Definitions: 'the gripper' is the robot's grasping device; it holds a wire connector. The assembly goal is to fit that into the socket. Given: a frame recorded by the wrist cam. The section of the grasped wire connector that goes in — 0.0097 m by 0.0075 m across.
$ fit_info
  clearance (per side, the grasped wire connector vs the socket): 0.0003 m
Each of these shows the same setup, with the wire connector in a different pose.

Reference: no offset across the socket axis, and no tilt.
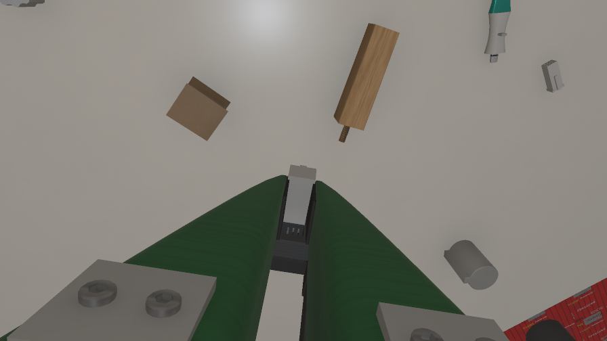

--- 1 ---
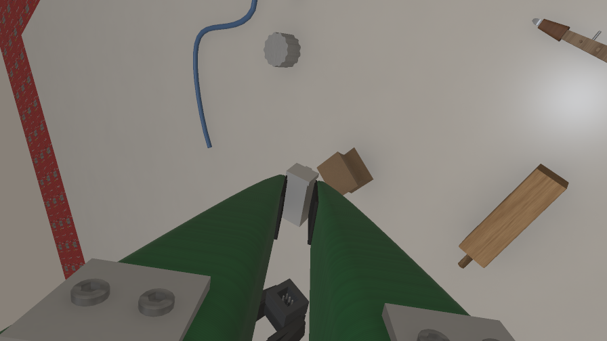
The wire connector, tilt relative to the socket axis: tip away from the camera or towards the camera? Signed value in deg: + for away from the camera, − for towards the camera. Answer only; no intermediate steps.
0
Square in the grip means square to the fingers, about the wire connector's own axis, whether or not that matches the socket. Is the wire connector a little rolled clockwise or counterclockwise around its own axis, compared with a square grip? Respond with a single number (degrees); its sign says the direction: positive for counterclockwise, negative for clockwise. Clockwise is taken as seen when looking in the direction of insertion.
-28
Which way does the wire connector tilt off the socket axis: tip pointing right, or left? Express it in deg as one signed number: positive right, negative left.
0
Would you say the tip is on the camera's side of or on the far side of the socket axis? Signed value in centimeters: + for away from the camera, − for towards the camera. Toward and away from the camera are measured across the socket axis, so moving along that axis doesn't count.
-0.1
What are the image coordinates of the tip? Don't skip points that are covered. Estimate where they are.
(294, 218)
